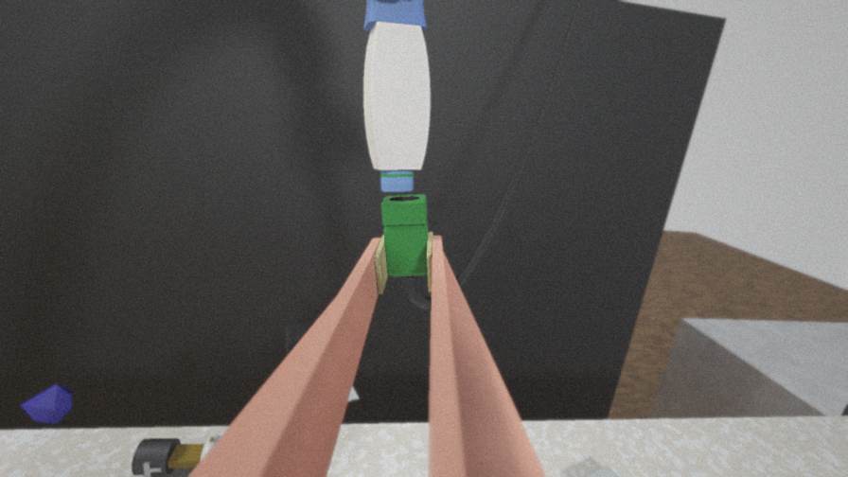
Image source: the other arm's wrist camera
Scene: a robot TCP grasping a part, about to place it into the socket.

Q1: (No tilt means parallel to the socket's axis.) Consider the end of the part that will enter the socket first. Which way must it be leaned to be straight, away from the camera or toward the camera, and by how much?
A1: Away from the camera, 6°
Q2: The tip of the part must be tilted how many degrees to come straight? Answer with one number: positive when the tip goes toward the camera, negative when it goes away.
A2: -6°
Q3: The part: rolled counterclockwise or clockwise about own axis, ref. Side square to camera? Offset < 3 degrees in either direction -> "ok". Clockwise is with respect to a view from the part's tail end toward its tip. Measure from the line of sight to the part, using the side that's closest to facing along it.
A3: Counterclockwise
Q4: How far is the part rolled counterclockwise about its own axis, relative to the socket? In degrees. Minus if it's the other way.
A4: 20
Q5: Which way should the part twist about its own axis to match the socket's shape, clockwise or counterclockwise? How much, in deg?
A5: Clockwise, 20 degrees
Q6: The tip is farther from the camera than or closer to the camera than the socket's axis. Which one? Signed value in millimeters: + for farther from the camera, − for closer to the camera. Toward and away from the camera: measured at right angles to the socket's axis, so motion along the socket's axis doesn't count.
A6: -12.5
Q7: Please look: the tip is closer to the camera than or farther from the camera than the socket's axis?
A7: Closer
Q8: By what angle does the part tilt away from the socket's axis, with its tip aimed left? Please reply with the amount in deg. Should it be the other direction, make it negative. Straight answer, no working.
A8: 3
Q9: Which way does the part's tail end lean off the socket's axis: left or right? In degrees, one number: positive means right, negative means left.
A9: 3
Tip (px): (397, 190)
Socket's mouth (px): (404, 198)
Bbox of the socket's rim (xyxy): [389, 196, 419, 201]
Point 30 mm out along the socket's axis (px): (396, 91)
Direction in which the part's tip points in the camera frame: [0.00, 0.98, 0.22]
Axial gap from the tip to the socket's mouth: 5.2 mm
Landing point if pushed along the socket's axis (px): (398, 209)
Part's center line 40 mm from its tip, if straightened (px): (384, 20)
